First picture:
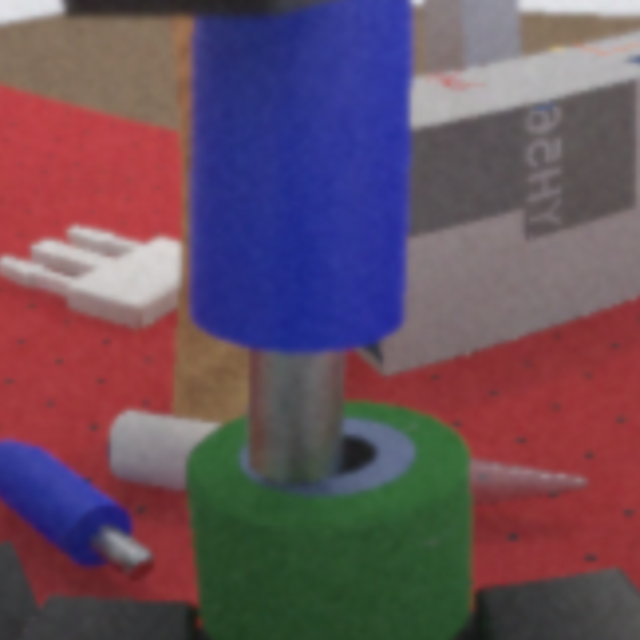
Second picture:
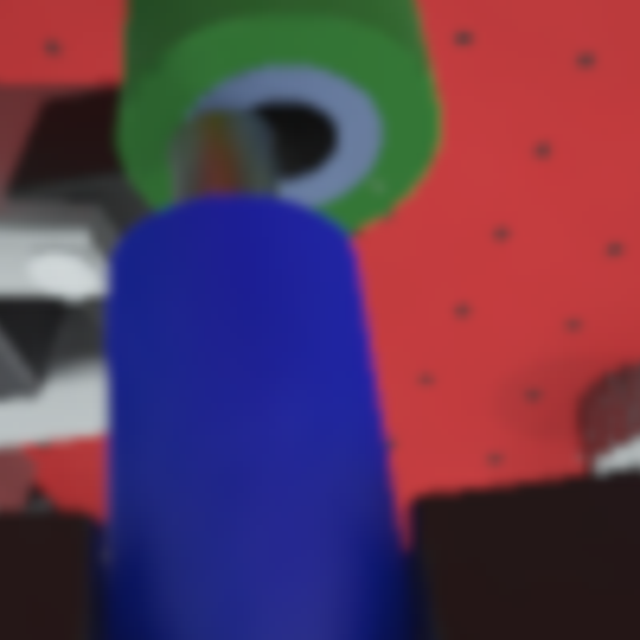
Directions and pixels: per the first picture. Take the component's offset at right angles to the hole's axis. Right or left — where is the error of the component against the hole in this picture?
Left
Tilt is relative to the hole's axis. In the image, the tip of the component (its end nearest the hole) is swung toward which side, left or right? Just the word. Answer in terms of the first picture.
left
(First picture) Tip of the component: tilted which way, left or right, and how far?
4° to the left
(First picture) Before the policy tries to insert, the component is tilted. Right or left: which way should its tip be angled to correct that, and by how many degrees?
Right, 4 degrees
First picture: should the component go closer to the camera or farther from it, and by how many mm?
farther from the camera, 2.6 mm
